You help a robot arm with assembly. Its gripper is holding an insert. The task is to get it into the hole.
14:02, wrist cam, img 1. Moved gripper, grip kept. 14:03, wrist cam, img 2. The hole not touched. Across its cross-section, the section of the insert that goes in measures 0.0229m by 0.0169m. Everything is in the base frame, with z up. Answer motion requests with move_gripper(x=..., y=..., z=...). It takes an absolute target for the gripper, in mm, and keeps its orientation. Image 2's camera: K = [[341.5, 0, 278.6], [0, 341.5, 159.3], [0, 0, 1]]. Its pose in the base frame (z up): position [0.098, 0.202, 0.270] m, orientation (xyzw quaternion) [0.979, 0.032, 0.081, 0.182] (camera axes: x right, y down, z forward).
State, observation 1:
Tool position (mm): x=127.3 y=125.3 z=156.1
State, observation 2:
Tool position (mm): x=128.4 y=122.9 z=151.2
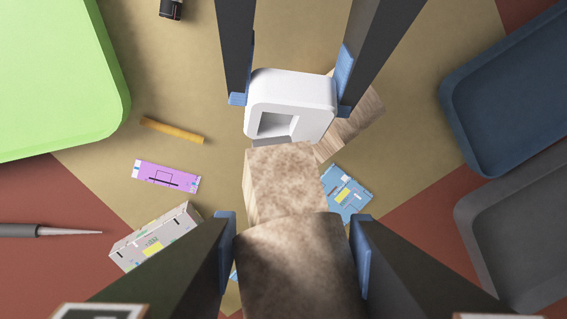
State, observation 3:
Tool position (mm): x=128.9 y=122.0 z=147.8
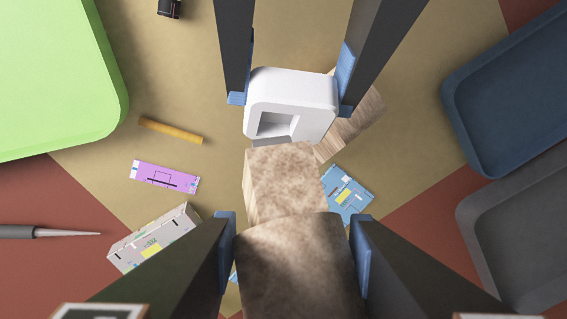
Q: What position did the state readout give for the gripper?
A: x=128.9 y=122.0 z=147.8
